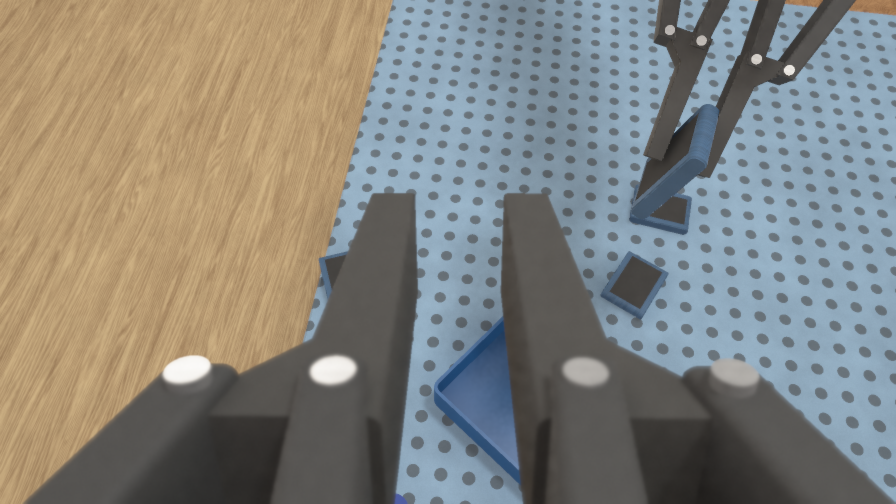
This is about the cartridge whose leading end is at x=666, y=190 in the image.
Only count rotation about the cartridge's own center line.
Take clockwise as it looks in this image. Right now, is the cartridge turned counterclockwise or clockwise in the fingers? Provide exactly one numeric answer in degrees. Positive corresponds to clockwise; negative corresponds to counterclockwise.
15

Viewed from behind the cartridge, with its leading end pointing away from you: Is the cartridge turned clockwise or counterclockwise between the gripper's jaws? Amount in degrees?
15° counterclockwise

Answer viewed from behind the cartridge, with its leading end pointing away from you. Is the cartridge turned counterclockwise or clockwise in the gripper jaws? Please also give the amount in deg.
15° counterclockwise
